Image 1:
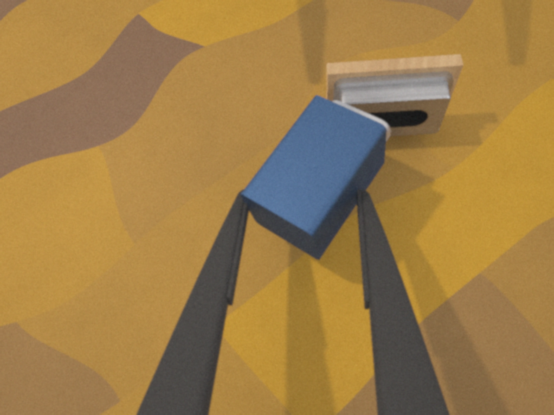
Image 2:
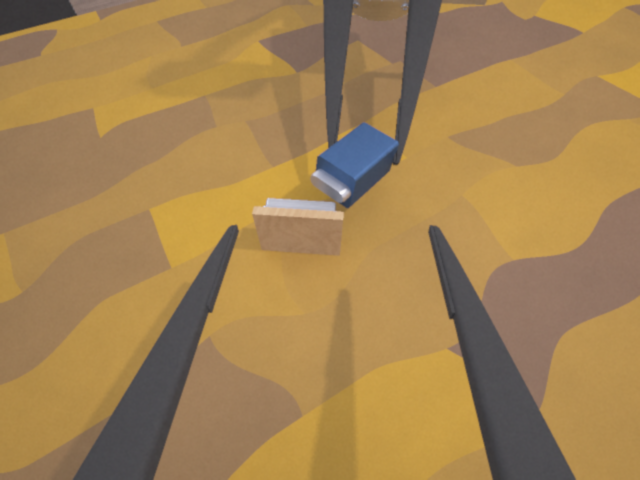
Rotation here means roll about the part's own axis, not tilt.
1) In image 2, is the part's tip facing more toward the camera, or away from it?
Toward
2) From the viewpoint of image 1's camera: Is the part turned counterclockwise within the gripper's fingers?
Yes
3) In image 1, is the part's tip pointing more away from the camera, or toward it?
Away
